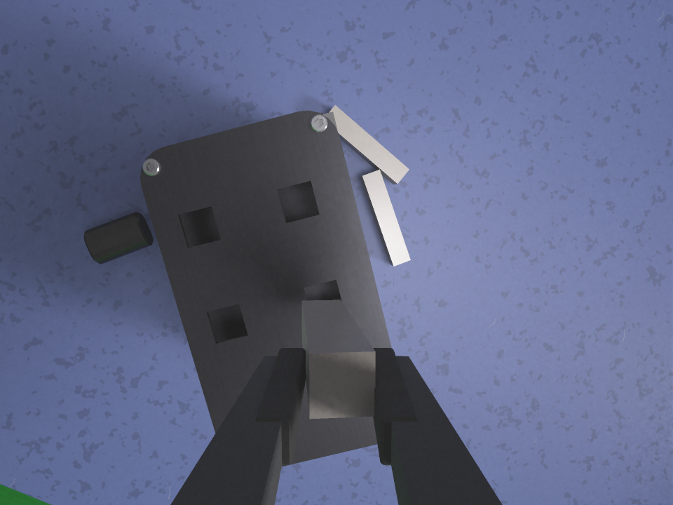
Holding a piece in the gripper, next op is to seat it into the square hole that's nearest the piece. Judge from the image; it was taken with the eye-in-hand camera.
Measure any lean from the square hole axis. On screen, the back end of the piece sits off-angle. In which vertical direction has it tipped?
Up
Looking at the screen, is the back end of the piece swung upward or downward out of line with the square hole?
upward
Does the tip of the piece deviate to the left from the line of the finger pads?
Yes
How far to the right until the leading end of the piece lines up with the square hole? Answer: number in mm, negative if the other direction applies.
0.0
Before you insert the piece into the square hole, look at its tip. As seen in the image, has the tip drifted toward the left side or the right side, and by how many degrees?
The left side, 5.6 degrees
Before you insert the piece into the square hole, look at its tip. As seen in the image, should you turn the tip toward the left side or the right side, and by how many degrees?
The right side, 5.6 degrees
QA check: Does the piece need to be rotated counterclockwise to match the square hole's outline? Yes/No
Yes
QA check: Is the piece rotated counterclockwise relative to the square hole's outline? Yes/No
No
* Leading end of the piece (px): [321, 319]
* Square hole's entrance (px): [323, 299]
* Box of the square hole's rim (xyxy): [303, 279, 344, 320]
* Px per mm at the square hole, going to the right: 2.9
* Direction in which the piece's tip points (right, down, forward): [-0.09, -0.05, 0.99]
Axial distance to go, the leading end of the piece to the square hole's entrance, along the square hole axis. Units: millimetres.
Unclear when looking along the axis: about 18 to 36 mm. A side view would help.
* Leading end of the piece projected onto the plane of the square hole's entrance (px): [323, 299]
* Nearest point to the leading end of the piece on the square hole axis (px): [321, 319]
